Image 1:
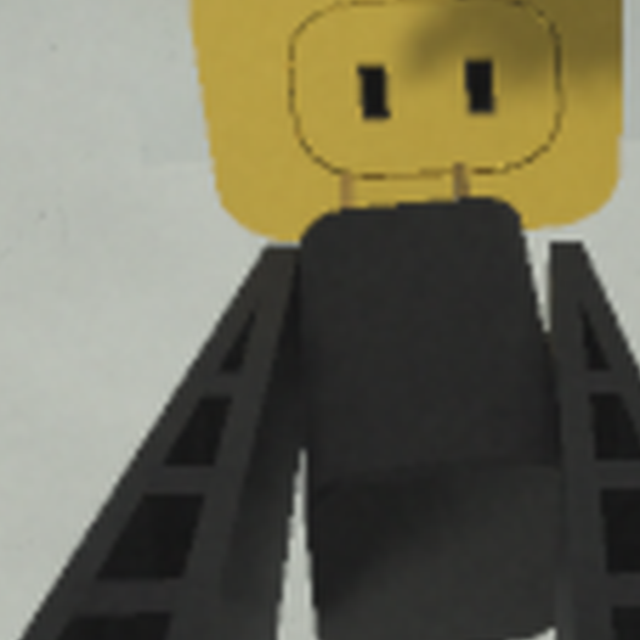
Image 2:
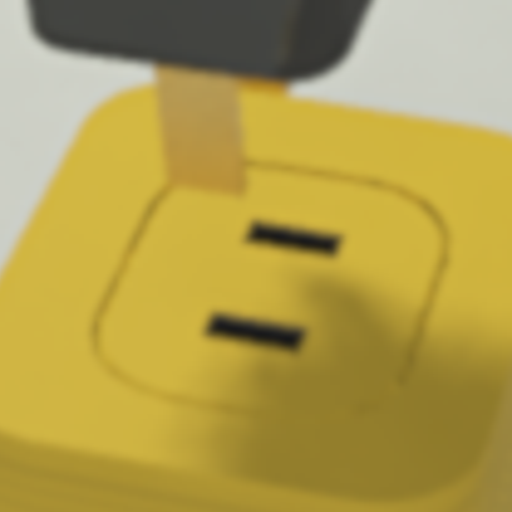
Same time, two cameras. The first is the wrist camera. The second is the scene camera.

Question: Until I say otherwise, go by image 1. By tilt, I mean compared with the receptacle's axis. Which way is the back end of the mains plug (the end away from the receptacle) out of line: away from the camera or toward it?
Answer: Away from the camera
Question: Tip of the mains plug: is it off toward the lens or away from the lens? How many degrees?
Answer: Toward the lens, 3°
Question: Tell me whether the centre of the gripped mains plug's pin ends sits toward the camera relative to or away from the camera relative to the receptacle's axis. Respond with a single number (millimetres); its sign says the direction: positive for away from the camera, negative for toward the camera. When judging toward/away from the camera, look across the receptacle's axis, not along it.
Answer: 5
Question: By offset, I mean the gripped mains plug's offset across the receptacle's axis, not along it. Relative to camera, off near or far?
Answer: Far
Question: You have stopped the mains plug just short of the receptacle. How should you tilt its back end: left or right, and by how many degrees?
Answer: Left, 6°
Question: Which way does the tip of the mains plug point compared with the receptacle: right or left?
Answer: Left
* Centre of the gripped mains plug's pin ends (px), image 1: [402, 186]
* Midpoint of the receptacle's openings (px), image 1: [426, 89]
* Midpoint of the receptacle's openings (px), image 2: [274, 284]
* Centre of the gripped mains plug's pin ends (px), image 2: [231, 137]
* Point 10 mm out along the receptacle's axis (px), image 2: [276, 189]
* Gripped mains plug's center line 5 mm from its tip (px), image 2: [226, 91]
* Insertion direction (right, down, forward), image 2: [-0.01, 0.79, 0.62]
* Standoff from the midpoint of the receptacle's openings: 12 mm
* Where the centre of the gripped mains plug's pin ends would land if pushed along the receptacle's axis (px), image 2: [230, 254]
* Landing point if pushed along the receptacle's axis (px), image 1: [405, 121]
